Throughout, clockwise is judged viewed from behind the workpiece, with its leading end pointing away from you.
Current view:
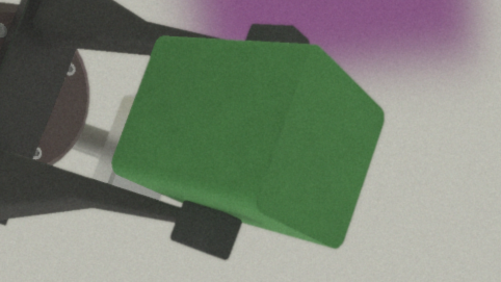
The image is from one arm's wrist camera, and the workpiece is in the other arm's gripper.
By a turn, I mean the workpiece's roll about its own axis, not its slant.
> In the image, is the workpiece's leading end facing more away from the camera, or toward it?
toward
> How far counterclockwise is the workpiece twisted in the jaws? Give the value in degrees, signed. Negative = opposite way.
0
